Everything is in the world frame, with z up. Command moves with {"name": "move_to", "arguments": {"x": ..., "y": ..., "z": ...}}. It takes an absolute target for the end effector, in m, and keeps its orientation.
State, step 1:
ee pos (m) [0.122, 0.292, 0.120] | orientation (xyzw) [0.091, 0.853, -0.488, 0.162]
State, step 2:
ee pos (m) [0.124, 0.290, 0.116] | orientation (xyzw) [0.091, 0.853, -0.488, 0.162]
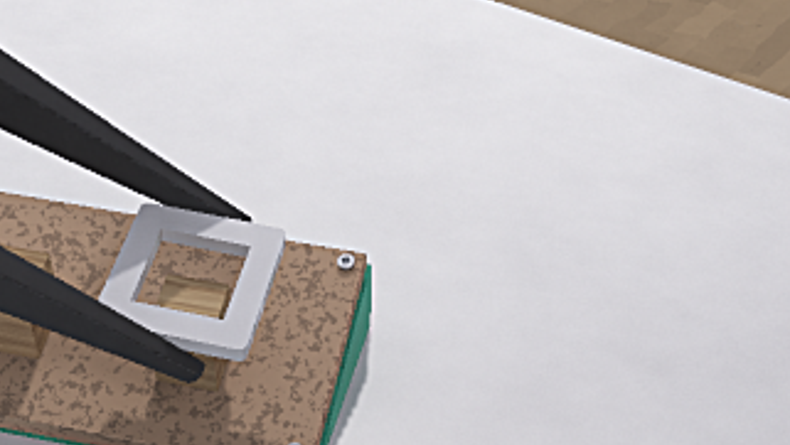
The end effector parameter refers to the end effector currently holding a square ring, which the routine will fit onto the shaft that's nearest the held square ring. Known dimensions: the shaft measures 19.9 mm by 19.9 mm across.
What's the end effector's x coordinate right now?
0.124 m
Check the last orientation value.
[0.091, 0.853, -0.488, 0.162]
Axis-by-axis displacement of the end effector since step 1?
[0.002, -0.002, -0.004]
